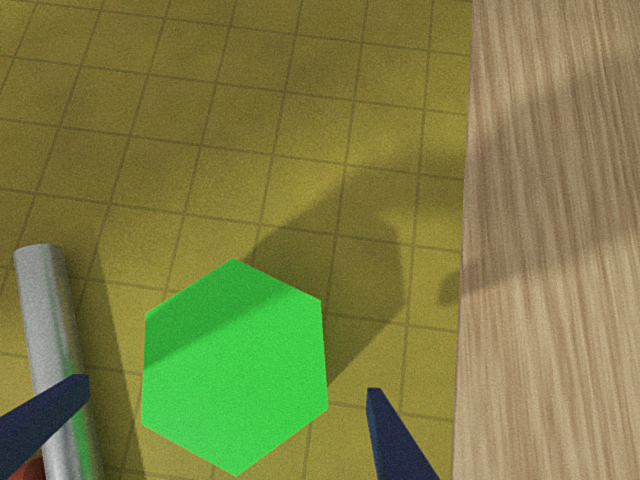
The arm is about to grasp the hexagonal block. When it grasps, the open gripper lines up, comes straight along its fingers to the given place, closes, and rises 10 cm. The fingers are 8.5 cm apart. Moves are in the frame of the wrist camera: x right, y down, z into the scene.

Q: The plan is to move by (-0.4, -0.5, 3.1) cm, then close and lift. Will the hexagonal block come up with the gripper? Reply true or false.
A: true

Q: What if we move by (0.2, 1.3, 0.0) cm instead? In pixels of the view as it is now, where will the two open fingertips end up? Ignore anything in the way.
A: (97, 429) and (374, 442)

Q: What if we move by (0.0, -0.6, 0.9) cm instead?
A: (107, 356) and (362, 367)
